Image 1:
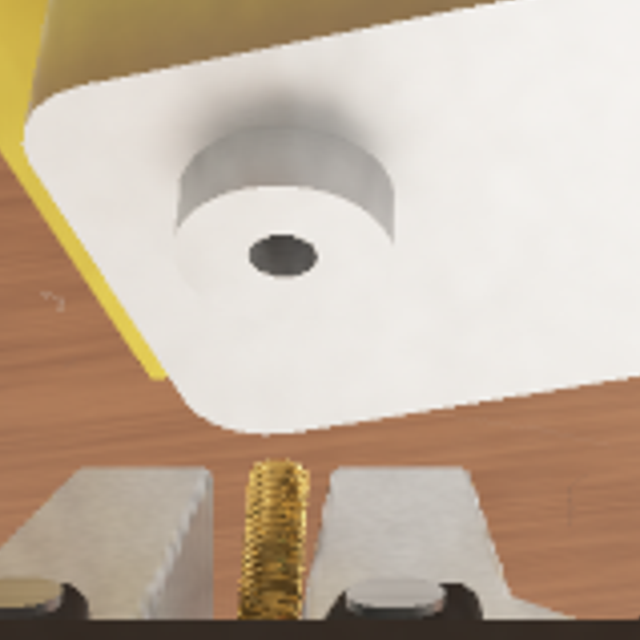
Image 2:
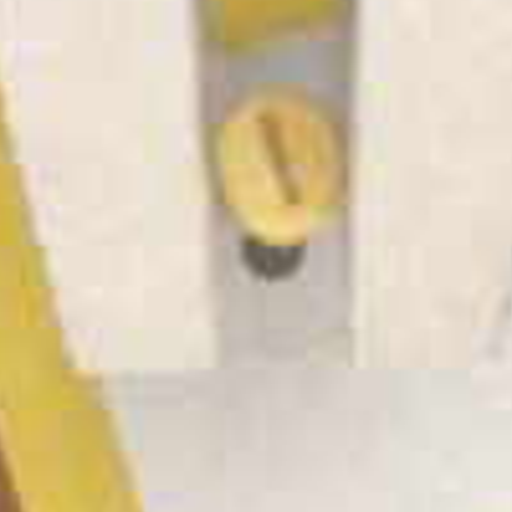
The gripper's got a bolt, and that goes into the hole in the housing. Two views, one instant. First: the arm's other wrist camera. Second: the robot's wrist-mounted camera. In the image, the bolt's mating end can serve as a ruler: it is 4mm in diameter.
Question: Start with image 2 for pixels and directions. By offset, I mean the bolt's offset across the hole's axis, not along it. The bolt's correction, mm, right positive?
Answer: -0.6 mm
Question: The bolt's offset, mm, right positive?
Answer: 0.6 mm
